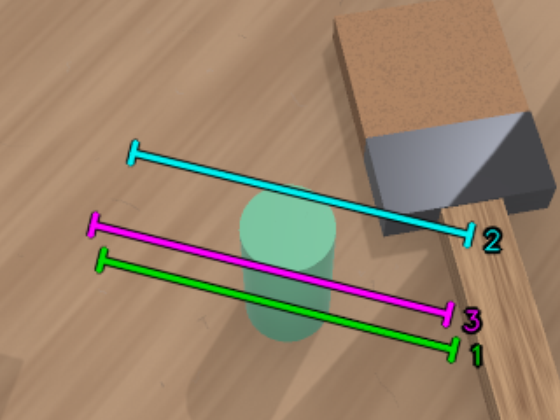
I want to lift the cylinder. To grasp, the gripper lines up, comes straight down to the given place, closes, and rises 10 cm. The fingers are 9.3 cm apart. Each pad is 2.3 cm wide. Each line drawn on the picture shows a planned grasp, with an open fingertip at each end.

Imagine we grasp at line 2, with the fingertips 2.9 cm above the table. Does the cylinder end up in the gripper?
No.
